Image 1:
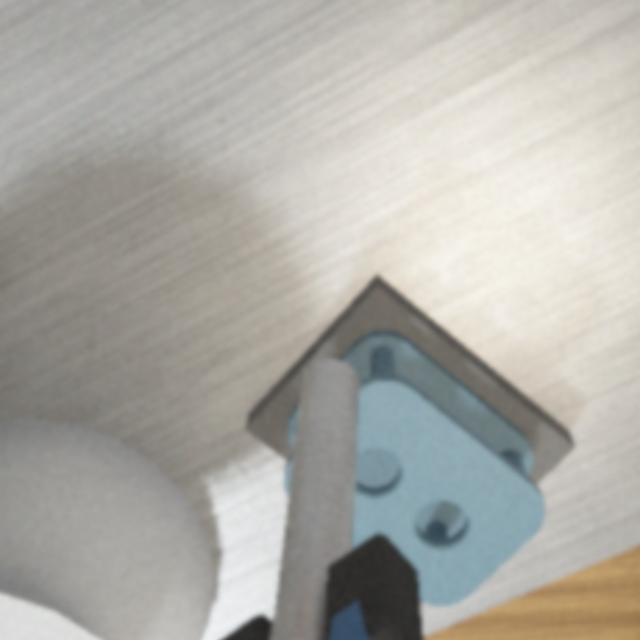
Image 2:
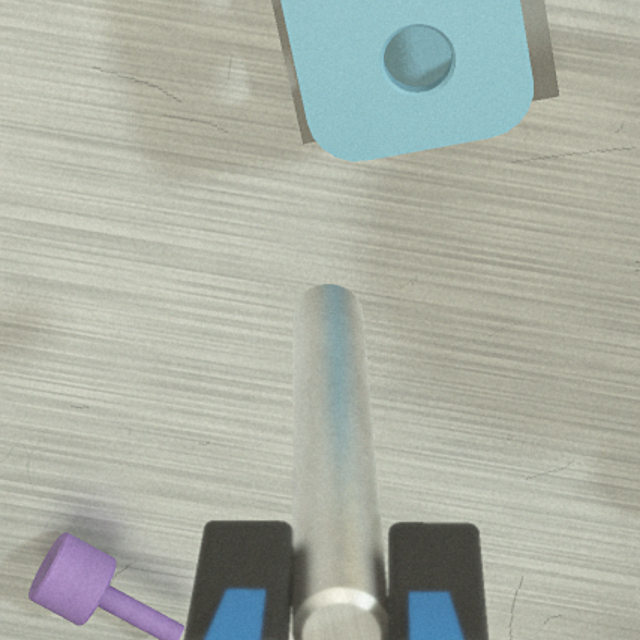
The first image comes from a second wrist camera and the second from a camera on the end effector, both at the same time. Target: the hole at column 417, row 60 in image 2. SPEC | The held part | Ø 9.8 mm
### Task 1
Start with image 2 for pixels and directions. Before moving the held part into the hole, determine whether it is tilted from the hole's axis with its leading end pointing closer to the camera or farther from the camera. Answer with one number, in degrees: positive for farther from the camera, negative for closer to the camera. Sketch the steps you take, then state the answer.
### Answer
If it were straight, the held part would be seen about 25° from end-on
It's seen about 23° from end-on
Its back end leans 25 - 23 = 2° closer to the camera, so its leading end points farther from the camera
Answer: 2

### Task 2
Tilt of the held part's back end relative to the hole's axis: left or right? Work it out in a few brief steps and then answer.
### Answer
Leading end at (328, 313)
50 mm back along its center line: (335, 485)
If it were straight, that would be at (314, 493)
The difference has a component of 20.8 px right
At about 8.71 px/mm, that's 20.8 / 8.71 = 2.4 mm
Its back end leans asin(2.4 / 50) = 3° that way, so its leading end points left
Answer: Right

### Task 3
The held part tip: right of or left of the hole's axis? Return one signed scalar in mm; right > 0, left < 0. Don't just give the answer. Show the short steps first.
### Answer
Leading end at (328, 313), hole at (417, 60)
Gap along the axis ≈ 26.4 mm
Pushed straight in, it lands at (333, 242)
Its miss has a component of 79.9 px left
Scale that way ≈ 6.67 px/mm
Offset = 79.9 / 6.67 = 12.0 mm
Answer: -12.0

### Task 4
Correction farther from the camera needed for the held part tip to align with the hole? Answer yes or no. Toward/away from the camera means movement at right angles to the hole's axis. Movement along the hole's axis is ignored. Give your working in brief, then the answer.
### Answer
Image 2: leading end at (328, 313), hole at (417, 60)
Image 1: leading end at (331, 382), hole at (374, 472)
Let g be the gap along the axis, d the offset away from image 2's camera, and s the offset to the right in image 2
s ≈ -12.0 mm
In image 2 it looks 34.4 mm out along the axis: 0.29 g + 0.96 d + 0.08 s = 34.4
In image 1 it looks -15.4 mm out along the axis: 0.45 g - 0.73 d + 0.51 s = -15.4
Solving: g = 26.3 mm, d = 28.9 mm
Answer: No
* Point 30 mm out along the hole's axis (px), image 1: (376, 549)
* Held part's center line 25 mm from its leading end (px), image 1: (325, 453)
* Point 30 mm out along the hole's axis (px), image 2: (420, 126)
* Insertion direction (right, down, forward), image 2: [0.08, -0.41, 0.91]
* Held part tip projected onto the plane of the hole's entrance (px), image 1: (333, 326)

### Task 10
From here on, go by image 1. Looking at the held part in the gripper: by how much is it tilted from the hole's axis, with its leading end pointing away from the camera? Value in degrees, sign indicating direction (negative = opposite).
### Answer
-3

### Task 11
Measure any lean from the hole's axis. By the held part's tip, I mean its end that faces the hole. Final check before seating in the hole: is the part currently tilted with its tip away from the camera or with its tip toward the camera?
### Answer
It is tilted with its tip 3° toward the camera.
